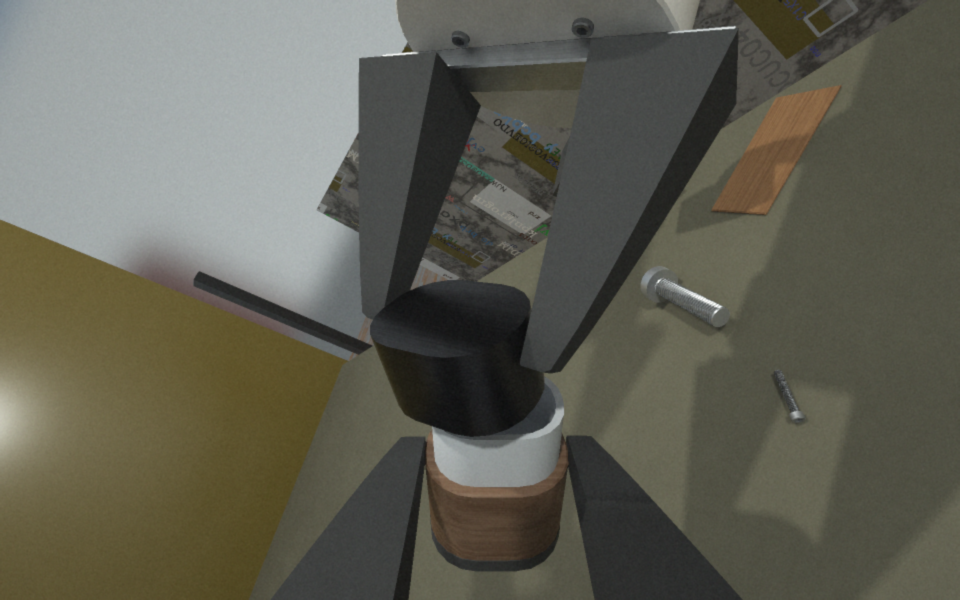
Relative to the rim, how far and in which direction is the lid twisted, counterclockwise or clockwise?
It's twisted 33° clockwise.

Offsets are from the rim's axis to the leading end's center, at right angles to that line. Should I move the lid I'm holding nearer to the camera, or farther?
I should move it farther.

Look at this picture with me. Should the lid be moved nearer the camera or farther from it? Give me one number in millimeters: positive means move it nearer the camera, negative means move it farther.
-3.4 mm

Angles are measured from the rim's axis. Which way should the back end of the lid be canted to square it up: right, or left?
It should be canted right.

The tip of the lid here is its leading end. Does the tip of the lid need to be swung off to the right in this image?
No.

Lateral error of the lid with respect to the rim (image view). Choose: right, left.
Left

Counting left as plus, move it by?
-7.7 mm

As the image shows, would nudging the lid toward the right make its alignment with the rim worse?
No

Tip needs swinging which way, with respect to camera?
Away from the camera.

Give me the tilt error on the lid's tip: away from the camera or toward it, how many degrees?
Toward the camera, 2°

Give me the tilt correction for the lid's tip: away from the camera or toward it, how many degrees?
Away from the camera, 2°
